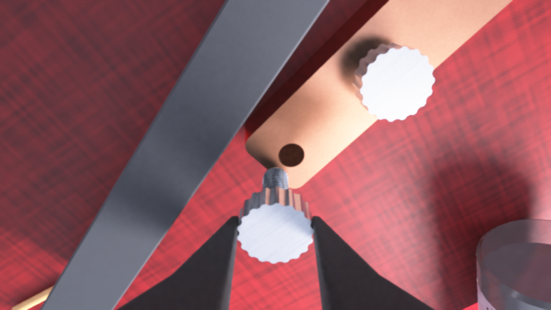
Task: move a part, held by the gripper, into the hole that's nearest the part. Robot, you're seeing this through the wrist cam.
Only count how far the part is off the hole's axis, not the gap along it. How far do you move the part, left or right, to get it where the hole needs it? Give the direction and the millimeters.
7.9 mm right
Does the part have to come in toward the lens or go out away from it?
in
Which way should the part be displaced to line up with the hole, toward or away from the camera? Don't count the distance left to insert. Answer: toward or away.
toward
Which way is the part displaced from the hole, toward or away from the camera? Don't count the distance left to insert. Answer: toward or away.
away
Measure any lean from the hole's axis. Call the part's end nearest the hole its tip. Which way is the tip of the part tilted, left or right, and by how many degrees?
Right, 5 degrees
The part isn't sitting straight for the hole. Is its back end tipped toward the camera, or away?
Away
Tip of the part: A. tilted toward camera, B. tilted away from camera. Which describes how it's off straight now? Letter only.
A
